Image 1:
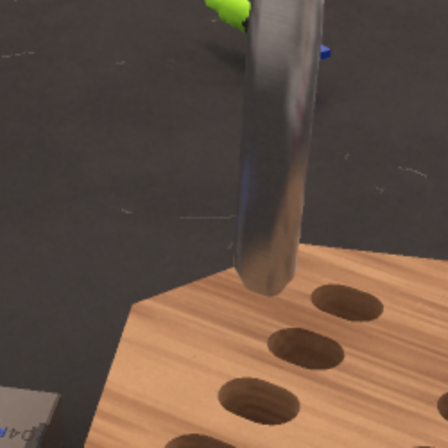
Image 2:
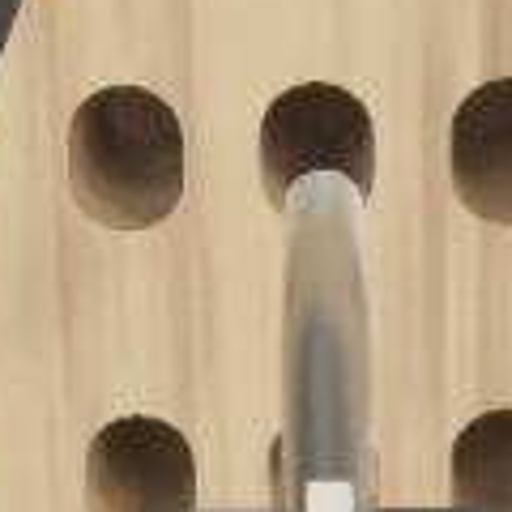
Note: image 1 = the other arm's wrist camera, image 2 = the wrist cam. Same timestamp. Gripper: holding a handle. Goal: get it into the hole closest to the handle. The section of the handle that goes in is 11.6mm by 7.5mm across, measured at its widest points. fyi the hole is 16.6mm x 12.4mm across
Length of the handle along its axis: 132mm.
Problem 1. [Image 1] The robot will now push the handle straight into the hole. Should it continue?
Yes. It's lined up and straight, so guide it straight in.
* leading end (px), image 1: (262, 287)
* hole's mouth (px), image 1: (259, 400)
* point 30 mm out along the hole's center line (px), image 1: (271, 266)
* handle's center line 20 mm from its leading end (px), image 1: (271, 184)
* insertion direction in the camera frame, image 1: [-0.08, 0.73, 0.68]
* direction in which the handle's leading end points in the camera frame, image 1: [-0.08, 0.72, 0.68]
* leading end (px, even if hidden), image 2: (323, 214)
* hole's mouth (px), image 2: (316, 155)
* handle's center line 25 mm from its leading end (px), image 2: (325, 306)
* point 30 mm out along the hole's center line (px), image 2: (317, 248)
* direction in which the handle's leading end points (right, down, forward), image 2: [0.00, -0.32, 0.95]
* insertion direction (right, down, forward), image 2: [0.00, -0.32, 0.95]
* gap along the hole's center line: 25 mm
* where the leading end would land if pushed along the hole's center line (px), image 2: (322, 140)
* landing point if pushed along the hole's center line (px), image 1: (253, 396)
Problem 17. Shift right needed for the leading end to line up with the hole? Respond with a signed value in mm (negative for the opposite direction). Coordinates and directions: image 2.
-1
